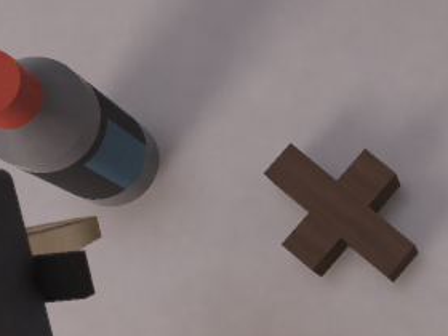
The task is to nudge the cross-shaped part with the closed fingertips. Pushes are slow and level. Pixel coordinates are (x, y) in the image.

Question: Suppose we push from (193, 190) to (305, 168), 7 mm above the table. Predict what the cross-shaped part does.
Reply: It slides, and turns clockwise by about 20° (seen from above).
